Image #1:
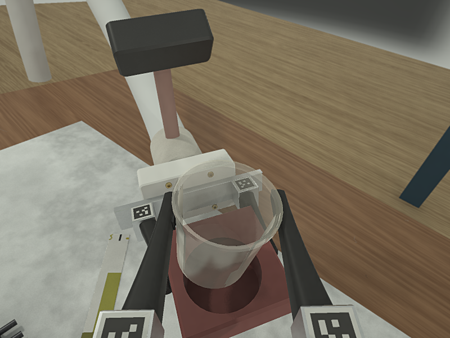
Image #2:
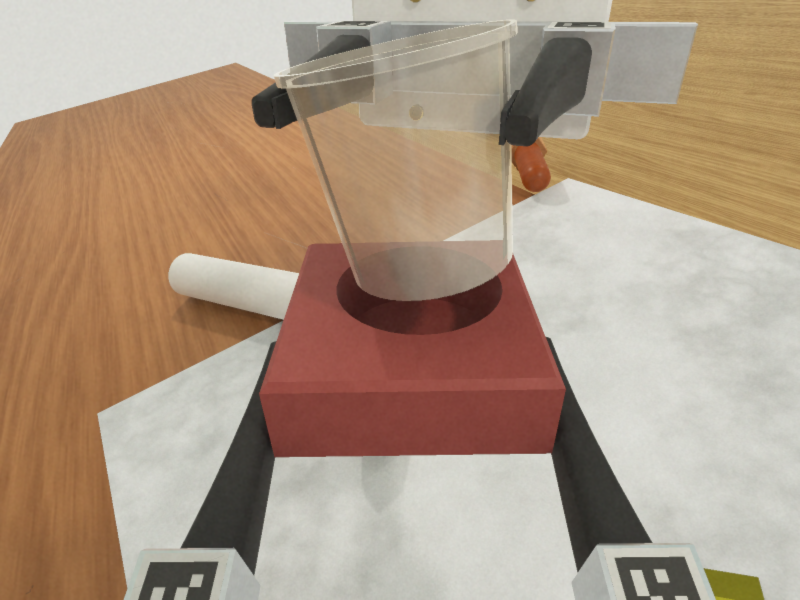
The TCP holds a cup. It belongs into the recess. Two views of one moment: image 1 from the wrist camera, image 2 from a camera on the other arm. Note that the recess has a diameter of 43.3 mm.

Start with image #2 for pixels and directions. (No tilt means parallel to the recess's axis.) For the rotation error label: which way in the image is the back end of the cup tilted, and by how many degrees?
Left, 10°

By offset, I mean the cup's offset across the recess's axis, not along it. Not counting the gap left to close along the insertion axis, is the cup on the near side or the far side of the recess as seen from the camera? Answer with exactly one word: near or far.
near

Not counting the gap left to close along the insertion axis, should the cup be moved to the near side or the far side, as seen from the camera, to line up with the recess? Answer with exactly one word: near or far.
far

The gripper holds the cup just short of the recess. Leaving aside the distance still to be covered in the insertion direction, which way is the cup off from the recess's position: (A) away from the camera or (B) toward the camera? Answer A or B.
B

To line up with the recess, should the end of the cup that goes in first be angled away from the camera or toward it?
away

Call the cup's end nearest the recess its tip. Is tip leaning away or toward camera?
toward

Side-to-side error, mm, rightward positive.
3.3 mm

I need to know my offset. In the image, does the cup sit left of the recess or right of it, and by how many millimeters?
Right of it, 3.3 mm
